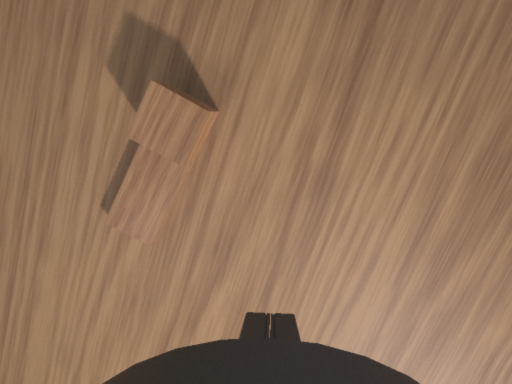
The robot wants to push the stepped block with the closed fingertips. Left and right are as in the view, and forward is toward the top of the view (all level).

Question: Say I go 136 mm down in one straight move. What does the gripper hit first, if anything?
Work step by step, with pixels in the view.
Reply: Path of the gripper's tip: [269, 333] to [272, 215]
Height above the table: 173 mm to 37 mm
Nothing is in the way.
Answer: Nothing
